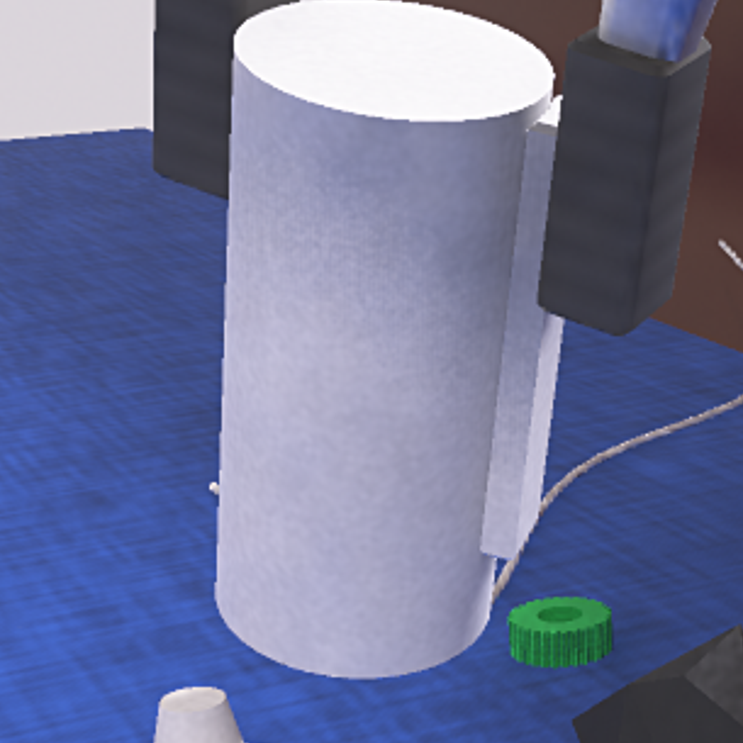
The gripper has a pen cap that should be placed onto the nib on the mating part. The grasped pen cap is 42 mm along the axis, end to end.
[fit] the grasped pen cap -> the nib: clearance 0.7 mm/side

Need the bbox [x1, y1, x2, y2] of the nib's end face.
[159, 687, 225, 712]
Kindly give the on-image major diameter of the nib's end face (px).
67
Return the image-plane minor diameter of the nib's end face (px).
24
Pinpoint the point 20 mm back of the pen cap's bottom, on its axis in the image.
[372, 364]
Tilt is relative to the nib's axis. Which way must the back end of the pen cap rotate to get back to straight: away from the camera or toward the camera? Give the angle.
Away from the camera, 16°
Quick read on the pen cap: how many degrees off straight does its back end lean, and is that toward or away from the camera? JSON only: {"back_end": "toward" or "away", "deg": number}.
{"back_end": "toward", "deg": 16}
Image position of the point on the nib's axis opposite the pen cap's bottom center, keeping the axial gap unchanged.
[182, 611]
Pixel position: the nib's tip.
[192, 699]
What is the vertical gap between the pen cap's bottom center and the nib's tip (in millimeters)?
7.0
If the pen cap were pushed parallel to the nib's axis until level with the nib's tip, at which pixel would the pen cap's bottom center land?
[362, 685]
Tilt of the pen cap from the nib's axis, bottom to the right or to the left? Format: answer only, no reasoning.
left
